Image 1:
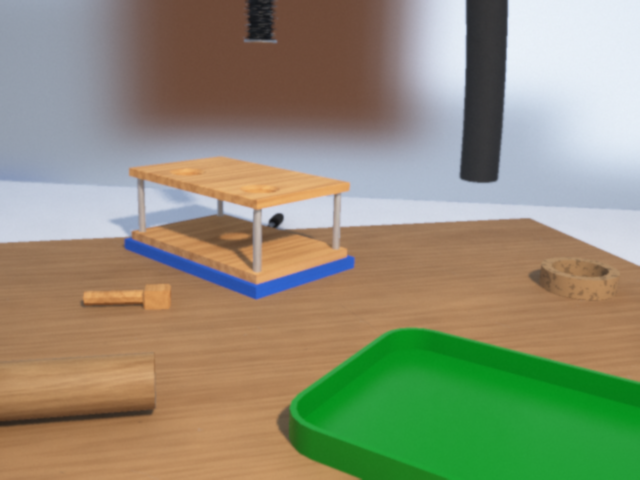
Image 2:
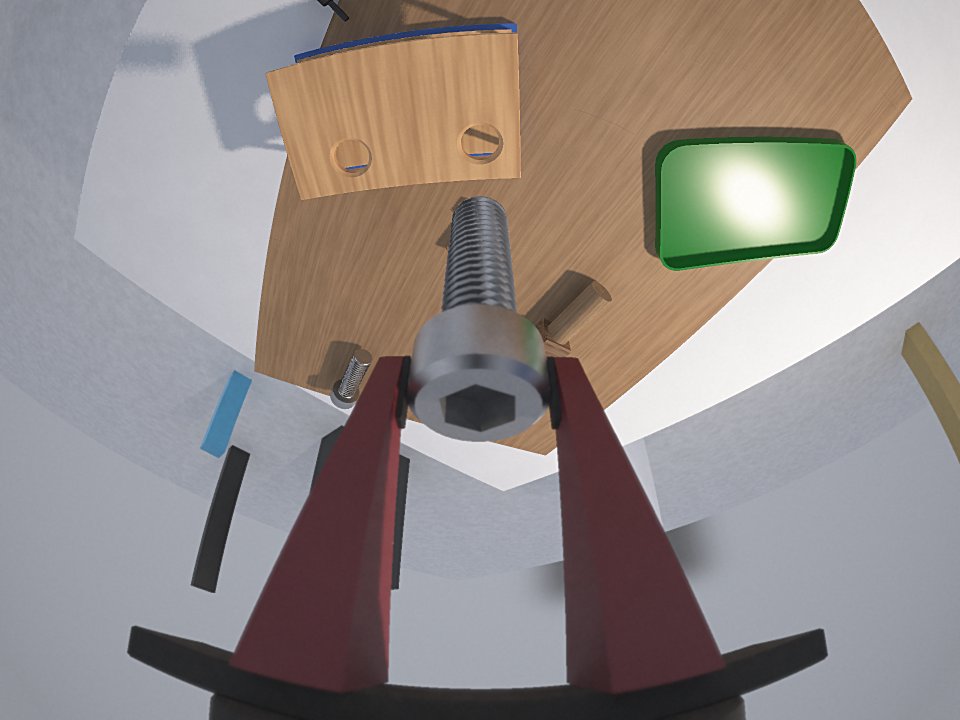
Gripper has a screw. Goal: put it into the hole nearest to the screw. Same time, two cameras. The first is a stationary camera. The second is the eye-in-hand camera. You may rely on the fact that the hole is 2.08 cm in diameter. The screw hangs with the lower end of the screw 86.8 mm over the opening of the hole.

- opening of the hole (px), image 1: [259, 188]
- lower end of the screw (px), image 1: [260, 42]
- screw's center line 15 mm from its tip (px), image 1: [260, 15]
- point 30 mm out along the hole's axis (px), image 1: [259, 140]
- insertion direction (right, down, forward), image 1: [-0.03, 0.96, 0.27]
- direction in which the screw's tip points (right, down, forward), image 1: [-0.03, 0.96, 0.27]
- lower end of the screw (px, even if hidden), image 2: [479, 219]
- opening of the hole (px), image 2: [480, 143]
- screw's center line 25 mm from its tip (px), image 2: [479, 258]
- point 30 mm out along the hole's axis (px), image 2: [479, 163]
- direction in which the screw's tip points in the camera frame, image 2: [0.00, -0.75, 0.66]
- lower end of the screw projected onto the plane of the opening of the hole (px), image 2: [479, 144]
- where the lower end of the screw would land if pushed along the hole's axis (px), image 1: [259, 188]
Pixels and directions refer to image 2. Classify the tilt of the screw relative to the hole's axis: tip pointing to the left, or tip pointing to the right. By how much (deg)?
0 degrees
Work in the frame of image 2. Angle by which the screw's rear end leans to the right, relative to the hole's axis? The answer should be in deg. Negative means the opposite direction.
0
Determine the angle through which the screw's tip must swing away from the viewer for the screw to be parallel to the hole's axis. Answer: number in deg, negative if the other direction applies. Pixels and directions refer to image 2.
0
